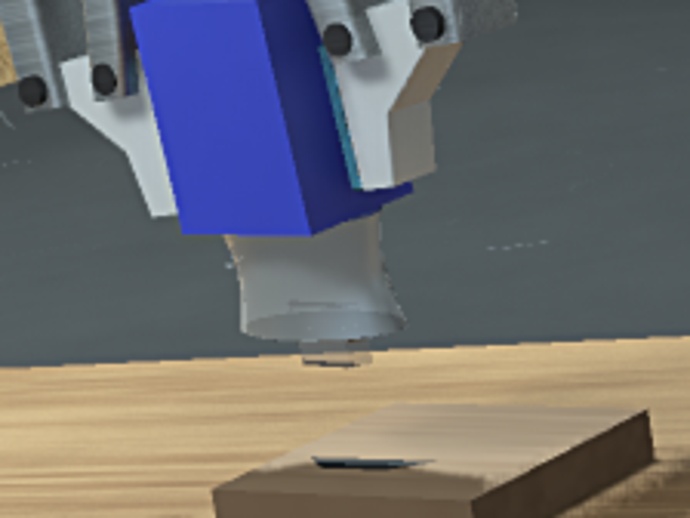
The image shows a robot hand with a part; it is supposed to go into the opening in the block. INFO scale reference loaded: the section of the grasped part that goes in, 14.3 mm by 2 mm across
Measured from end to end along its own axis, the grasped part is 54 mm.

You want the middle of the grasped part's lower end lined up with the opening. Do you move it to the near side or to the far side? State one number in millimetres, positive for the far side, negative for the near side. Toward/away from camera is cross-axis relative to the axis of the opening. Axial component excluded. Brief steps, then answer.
Tip at (332, 364), opening at (362, 464)
Gap along the axis ≈ 14.4 mm
Pushed straight in, it lands at (349, 466)
Its miss has a component of 0.3 px to the near side
Scale that way ≈ 1.78 px/mm
Offset = 0.3 / 1.78 = 0.2 mm
Answer: 0.2
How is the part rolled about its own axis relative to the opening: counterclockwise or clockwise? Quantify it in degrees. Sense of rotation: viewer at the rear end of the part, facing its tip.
clockwise, 10°
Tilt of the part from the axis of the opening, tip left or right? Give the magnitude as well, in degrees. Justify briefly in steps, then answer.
Tip at (332, 364)
50 mm back along its center line: (250, 12)
If it were straight, that would be at (273, 6)
The difference has a component of 23.5 px left
At about 7.42 px/mm, that's 23.5 / 7.42 = 3.2 mm
Its rear end leans asin(3.2 / 50) = 4° that way, so its tip points right
Answer: right, 4°
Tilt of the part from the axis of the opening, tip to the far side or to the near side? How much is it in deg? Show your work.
If it were straight, the part would be seen about 78° from end-on
It's seen about 76° from end-on
Its rear end leans 78 - 76 = 2° to the near side, so its tip points to the far side
Answer: far side, 2°
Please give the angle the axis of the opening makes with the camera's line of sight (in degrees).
76°
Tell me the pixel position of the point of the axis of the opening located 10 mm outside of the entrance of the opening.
(351, 393)
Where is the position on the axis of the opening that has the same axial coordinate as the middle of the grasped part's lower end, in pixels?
(346, 362)
